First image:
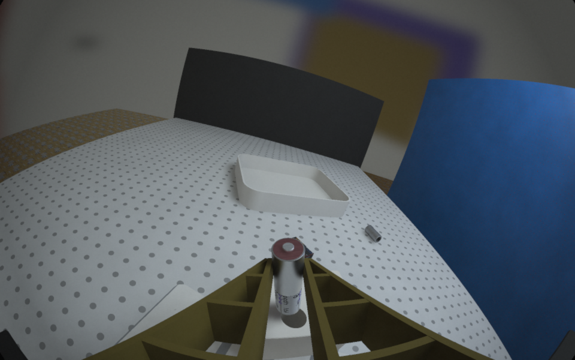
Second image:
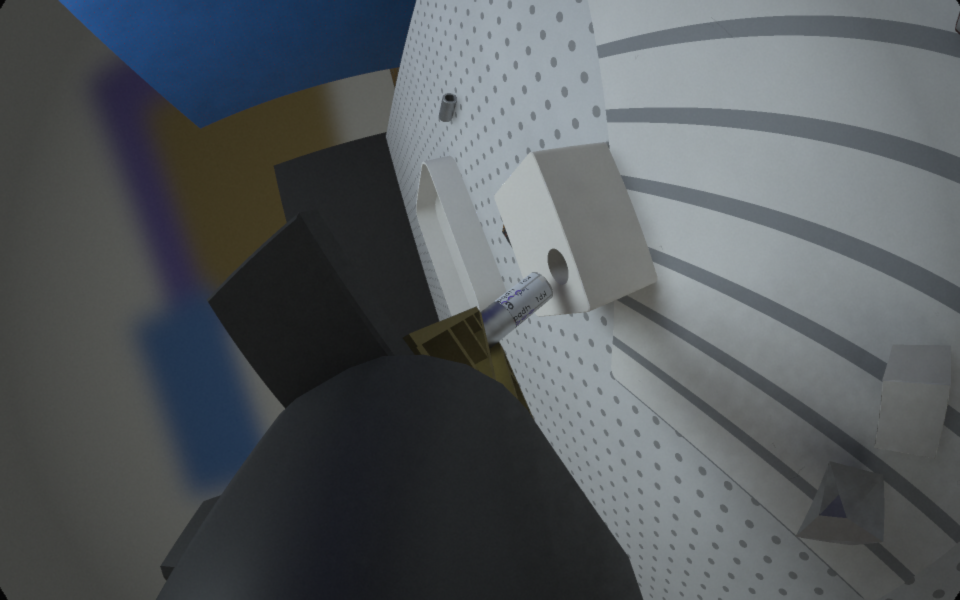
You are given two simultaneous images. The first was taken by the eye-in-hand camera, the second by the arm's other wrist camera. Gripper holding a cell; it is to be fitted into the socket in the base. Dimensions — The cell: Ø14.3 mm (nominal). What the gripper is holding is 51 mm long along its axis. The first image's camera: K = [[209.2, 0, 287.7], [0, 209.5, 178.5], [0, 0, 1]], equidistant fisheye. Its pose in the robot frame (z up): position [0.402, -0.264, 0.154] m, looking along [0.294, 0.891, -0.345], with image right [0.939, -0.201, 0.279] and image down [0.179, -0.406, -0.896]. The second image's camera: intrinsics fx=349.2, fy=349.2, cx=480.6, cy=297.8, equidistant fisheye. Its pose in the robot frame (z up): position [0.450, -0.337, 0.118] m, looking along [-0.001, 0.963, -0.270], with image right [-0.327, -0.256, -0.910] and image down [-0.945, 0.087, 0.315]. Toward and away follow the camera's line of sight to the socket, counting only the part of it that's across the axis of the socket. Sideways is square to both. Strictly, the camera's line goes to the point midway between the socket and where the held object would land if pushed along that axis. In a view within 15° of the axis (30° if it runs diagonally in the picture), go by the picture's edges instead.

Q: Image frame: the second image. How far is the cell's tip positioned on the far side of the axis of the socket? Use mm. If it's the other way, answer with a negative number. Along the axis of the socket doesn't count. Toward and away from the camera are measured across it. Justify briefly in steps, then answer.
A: The second image: leading end at x=542, y=284, socket at x=557, y=266
The first image: leading end at x=288, y=305, socket at x=293, y=316
Let g be the gap along the axis, d the offset away from the second image's camera, and s the offset downward in the second image
s ≈ 5.3 mm
In the second image it looks 9.1 mm out along the axis: 0.87 g + 0.49 d - 0.01 s = 9.1
In the first image it looks -6.6 mm across the axis (right is positive): -0.63 d - 0.77 s = -6.6
Solving: g = 8.3 mm, d = 4.0 mm
Final answer: +4.0
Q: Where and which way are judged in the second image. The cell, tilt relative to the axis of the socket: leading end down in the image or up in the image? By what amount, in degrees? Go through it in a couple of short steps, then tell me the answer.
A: Leading end at x=542, y=284
30 mm back along its center line: x=490, y=325
If it were straight, that would be at x=480, y=306
The difference has a component of 21.3 px down in the image
At about 2.42 px/mm, that's 21.3 / 2.42 = 8.8 mm
Its back end leans asin(8.8 / 30) = 17° that way, so its leading end points up in the image
Final answer: Up, 17 degrees
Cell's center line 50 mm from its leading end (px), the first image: x=288, y=248
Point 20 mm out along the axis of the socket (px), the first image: x=304, y=299
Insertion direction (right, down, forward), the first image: [-0.28, 0.90, 0.35]
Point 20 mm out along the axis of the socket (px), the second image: x=518, y=280
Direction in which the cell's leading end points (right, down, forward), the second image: [0.76, -0.57, 0.30]
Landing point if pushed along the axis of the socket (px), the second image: x=557, y=279
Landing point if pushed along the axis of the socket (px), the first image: x=284, y=312
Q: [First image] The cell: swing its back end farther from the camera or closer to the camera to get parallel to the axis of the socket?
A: Farther
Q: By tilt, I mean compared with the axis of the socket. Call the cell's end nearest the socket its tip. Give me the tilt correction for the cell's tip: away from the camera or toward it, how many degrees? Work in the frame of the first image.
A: Toward the camera, 12°
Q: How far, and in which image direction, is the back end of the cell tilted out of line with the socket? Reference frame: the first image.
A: 12° to the left
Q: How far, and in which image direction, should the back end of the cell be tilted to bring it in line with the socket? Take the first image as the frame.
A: 12° to the right
